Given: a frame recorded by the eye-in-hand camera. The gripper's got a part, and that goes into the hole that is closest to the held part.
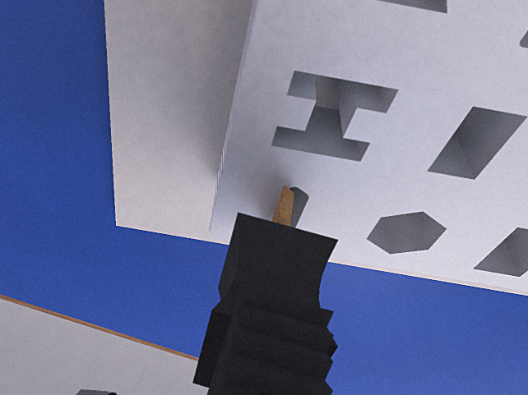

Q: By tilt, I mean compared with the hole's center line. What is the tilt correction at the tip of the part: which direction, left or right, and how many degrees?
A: Left, 5°

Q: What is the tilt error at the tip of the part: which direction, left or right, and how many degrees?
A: Right, 5°

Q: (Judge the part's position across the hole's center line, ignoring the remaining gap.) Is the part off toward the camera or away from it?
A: toward

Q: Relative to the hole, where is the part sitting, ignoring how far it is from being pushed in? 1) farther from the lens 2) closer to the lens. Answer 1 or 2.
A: 2

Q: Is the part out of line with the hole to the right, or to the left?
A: left

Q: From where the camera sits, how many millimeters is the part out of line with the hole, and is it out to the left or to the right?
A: 2.4 mm, to the left

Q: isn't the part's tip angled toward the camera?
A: no

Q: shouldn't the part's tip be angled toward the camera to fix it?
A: yes

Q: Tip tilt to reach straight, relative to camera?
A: 8° toward the camera.
